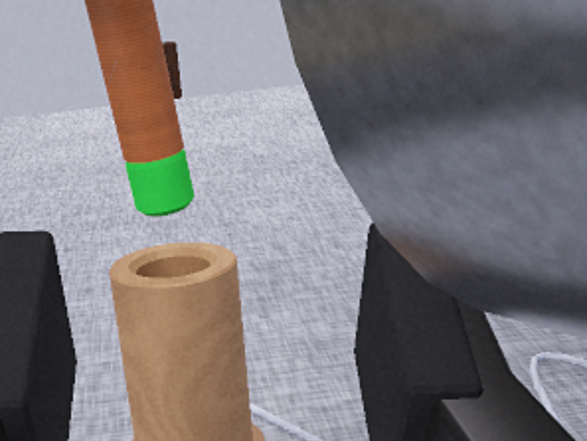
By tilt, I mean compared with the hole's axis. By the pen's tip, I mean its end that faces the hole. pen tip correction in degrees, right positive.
-6

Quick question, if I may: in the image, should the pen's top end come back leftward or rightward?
It should come back 6° rightward.

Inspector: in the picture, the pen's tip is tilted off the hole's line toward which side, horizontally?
Right

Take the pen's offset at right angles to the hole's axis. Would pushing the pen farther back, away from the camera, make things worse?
Yes

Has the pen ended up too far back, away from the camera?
Yes

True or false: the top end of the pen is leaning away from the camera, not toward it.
False

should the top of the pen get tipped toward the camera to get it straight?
no
